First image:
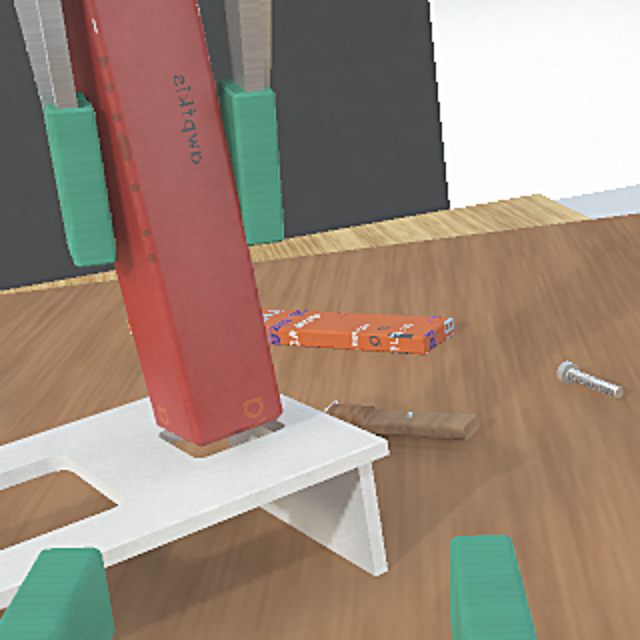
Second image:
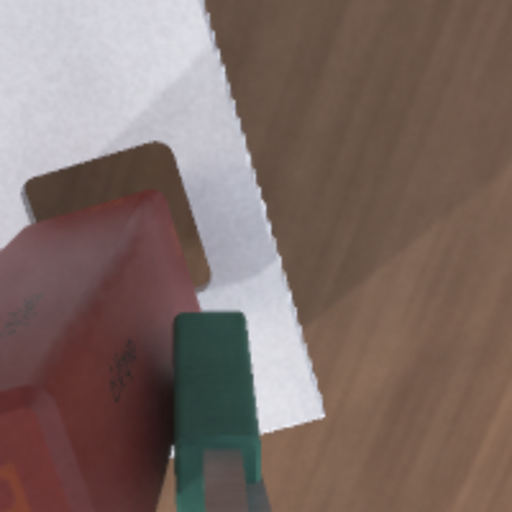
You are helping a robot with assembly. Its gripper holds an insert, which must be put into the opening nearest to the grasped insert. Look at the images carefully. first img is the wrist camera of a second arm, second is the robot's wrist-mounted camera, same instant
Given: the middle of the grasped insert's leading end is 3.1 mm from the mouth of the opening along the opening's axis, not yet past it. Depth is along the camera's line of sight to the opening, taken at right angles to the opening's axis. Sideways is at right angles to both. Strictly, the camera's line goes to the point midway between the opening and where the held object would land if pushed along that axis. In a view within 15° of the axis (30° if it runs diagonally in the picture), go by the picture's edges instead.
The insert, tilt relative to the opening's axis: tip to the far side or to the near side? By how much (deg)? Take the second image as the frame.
Far side, 1.7°
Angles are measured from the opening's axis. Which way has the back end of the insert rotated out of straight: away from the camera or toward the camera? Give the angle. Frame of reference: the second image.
Toward the camera, 1.7°
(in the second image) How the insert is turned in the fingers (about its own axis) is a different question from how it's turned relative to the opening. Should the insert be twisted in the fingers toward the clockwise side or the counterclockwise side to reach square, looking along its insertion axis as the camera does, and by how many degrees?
the clockwise side, 15.5 degrees
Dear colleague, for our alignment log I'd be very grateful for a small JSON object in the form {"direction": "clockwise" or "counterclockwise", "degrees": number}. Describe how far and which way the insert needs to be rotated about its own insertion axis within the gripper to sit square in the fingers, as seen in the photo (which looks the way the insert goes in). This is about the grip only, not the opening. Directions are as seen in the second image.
{"direction": "clockwise", "degrees": 15.5}
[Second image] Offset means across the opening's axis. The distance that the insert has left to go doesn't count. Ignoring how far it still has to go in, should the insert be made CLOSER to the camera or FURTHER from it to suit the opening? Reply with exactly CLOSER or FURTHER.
CLOSER
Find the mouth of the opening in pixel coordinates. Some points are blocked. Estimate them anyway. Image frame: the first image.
(220, 430)
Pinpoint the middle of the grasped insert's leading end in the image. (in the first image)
(220, 423)
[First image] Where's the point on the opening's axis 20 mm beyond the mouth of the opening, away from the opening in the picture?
(199, 332)
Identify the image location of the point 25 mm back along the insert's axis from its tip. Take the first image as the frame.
(190, 295)
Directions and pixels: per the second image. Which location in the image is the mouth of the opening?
(116, 235)
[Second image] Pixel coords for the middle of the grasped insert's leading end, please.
(112, 279)
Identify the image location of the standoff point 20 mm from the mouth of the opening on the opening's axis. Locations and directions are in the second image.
(95, 278)
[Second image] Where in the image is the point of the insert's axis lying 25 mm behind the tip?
(81, 333)
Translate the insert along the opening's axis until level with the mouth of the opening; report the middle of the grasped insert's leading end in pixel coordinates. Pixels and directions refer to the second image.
(115, 272)
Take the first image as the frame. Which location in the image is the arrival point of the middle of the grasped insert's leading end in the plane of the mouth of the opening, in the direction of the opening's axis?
(224, 438)
